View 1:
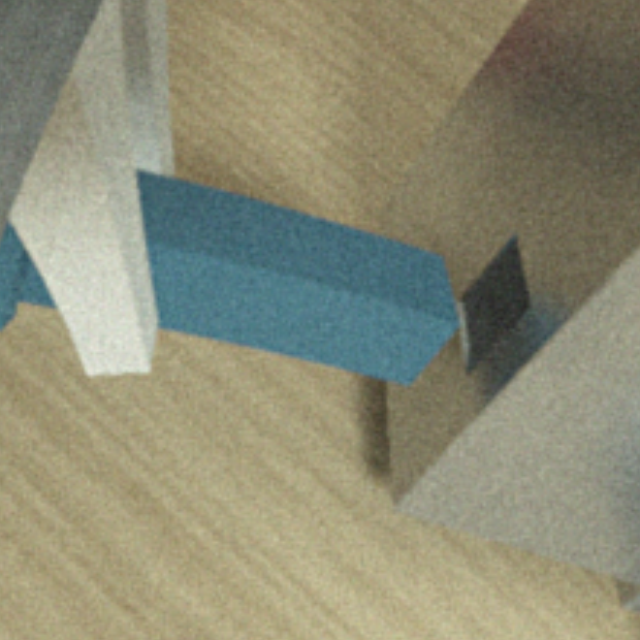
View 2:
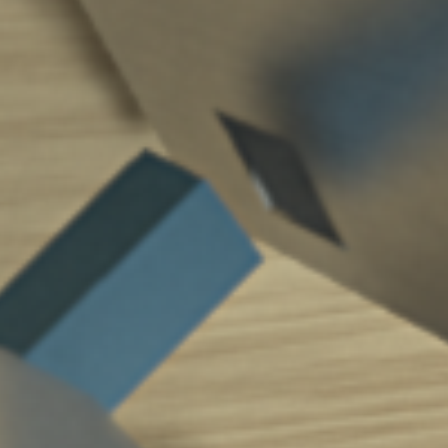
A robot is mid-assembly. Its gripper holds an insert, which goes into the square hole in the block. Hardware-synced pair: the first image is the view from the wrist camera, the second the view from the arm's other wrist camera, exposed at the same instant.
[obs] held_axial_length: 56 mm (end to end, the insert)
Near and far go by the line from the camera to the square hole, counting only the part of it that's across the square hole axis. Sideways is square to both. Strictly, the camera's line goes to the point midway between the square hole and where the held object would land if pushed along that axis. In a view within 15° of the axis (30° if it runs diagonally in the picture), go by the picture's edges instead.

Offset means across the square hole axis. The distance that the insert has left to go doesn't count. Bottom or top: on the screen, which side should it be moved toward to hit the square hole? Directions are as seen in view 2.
bottom
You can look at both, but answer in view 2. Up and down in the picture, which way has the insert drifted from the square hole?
Up
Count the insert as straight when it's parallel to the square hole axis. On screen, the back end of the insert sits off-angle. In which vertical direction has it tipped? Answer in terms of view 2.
Down
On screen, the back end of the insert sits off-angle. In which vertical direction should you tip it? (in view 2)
Up
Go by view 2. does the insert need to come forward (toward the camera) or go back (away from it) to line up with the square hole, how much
forward, 4.1 mm
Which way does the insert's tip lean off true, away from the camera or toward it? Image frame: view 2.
Toward
